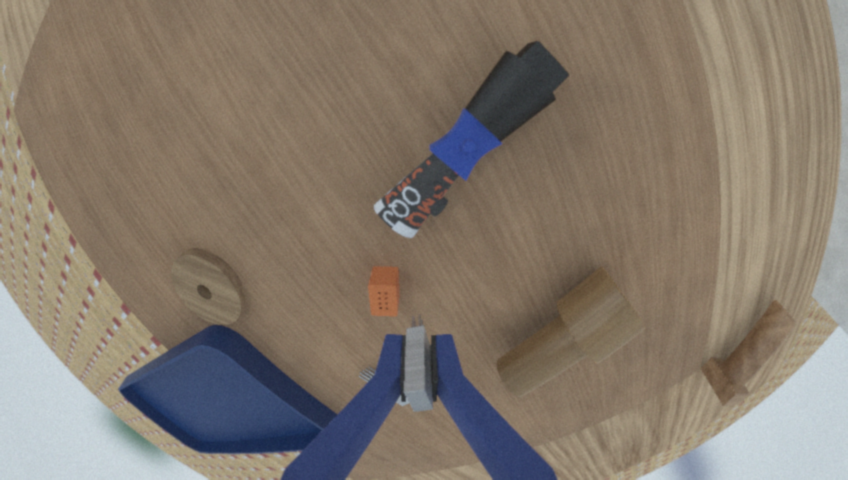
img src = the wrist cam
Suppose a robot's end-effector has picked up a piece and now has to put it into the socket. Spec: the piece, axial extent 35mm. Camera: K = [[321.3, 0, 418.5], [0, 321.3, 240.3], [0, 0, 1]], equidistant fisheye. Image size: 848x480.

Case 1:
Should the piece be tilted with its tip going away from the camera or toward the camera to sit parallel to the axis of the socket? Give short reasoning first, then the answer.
If it were straight, the piece would be seen about 44° from end-on
It's seen about 42° from end-on
Its back end leans 44 - 42 = 2° toward the camera, so its tip points away from the camera
=> toward
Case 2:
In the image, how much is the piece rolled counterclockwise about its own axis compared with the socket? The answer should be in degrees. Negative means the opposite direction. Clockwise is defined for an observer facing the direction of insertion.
+15
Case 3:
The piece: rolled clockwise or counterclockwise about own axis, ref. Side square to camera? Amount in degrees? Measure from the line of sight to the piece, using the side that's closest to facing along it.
14° counterclockwise
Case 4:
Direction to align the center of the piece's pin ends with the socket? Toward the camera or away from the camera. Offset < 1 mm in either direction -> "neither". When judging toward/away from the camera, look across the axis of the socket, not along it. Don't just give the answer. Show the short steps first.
Tip at [419, 323], socket at [383, 301]
Gap along the axis ≈ 7.6 mm
Pushed straight in, it lands at [419, 309]
Its miss has a component of 5.1 px away from the camera
Scale that way ≈ 1.92 px/mm
Offset = 5.1 / 1.92 = 2.7 mm
=> toward
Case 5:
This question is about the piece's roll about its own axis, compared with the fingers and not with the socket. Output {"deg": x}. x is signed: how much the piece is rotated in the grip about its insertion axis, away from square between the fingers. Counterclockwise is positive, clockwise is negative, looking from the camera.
{"deg": 14}
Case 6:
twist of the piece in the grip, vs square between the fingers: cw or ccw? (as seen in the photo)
ccw
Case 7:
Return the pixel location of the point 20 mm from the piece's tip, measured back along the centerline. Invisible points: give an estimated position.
[419, 363]
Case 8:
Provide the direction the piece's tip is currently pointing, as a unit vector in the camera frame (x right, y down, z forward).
[0.00, -0.46, 0.89]
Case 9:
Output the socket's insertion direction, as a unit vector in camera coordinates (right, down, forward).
[0.02, -0.49, 0.87]
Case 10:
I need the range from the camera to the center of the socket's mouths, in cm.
12.5 cm
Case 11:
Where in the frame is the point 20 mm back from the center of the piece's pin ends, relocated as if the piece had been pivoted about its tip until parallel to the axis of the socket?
[417, 365]
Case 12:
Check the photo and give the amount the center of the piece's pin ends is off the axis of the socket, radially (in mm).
14.6
